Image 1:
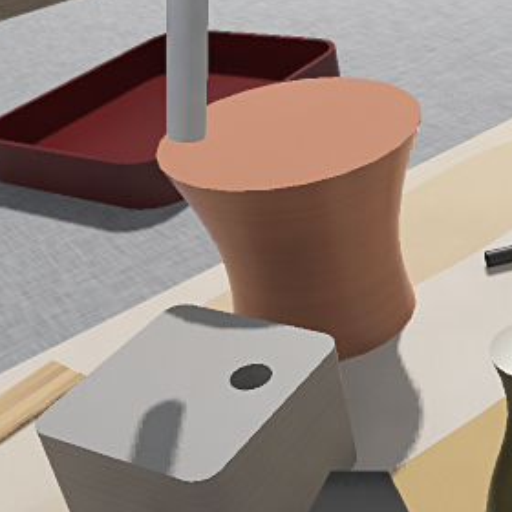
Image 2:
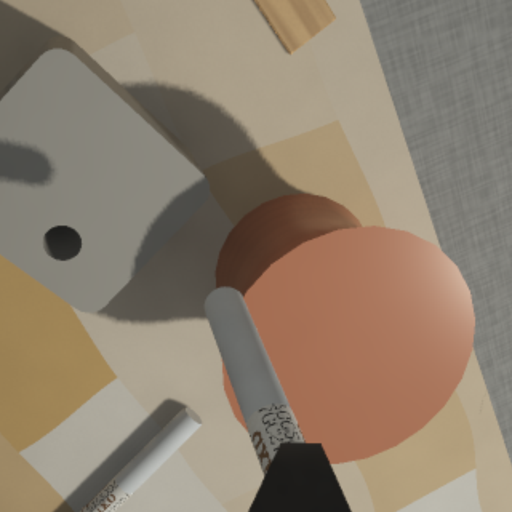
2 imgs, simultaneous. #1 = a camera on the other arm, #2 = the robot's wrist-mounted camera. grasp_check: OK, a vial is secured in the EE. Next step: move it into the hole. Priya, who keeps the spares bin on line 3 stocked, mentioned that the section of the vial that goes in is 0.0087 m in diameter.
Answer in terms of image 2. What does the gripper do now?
Swing the vial's tail end 2.3° to the left and 14.8° toward the viewer, pivoting on its tip. Move the vial 33.5 mm to the left and 3.9 mm toward the viewer. Then push it straight in.
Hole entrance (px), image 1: [250, 376]
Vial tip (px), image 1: [186, 137]
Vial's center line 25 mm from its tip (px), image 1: [187, 23]
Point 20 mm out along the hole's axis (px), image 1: [231, 300]
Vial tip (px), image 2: [222, 301]
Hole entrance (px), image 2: [62, 243]
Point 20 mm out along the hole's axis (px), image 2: [61, 271]
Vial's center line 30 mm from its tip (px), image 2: [261, 399]
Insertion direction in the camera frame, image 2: [-0.28, -0.41, 0.87]
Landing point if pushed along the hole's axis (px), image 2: [193, 235]
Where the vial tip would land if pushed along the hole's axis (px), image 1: [228, 301]
